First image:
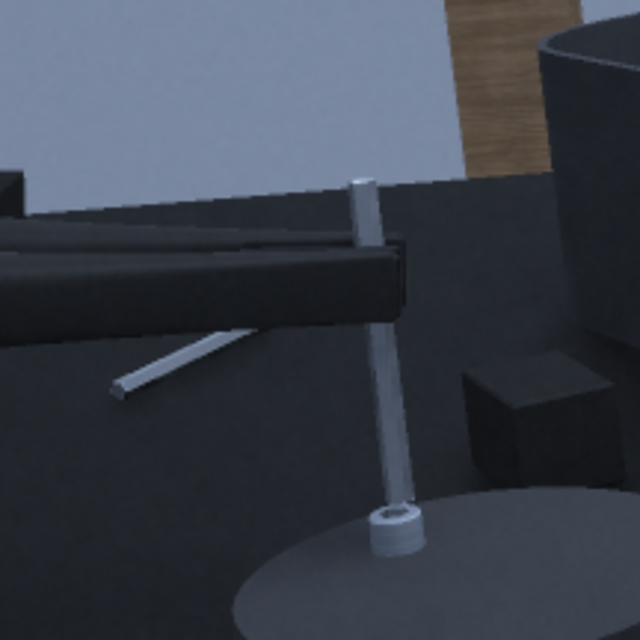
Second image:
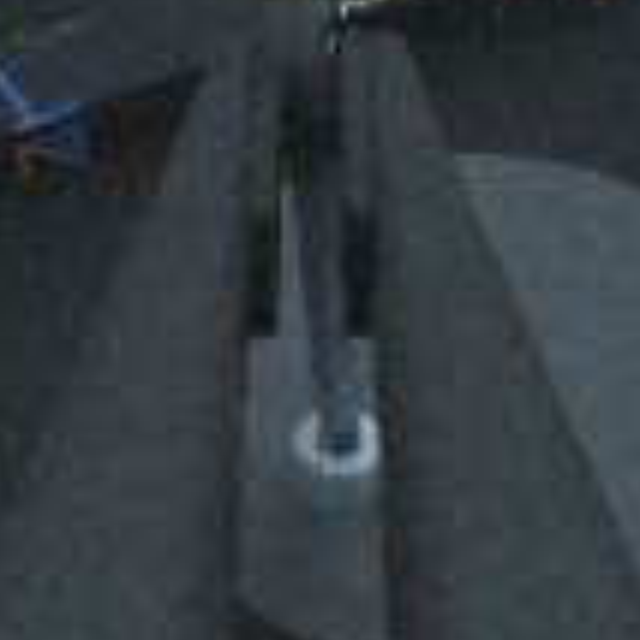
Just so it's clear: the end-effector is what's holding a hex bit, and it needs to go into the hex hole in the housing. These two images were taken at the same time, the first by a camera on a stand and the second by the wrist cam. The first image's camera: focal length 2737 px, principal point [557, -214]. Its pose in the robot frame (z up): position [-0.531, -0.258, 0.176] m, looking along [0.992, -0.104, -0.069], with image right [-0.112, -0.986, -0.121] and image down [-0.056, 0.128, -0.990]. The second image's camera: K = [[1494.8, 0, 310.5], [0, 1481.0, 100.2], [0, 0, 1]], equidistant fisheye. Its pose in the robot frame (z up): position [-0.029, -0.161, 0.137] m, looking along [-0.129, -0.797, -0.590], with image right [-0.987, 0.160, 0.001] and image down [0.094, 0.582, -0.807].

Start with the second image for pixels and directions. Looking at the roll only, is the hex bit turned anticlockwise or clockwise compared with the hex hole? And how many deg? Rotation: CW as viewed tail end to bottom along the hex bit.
Can't tell exactly from this view: probably between 15° clockwise and 14° anticlockwise. A closer look or another angle would help.

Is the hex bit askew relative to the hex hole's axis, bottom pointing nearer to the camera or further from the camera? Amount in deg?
0°

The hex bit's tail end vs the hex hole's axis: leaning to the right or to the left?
left

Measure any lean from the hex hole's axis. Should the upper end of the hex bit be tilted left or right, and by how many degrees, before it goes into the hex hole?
Right, 4 degrees

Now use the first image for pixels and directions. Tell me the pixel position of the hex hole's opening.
[394, 512]

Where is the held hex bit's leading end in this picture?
[400, 501]

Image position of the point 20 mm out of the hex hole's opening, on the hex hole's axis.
[380, 403]

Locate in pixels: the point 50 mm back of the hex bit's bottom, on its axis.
[366, 224]

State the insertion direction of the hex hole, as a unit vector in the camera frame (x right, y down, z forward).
[0.12, 0.99, 0.07]

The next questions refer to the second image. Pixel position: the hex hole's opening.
[339, 439]

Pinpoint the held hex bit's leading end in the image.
[339, 418]

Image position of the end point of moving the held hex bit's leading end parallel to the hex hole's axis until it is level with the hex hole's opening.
[339, 430]

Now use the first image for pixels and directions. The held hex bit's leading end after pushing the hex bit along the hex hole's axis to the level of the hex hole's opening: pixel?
[401, 511]
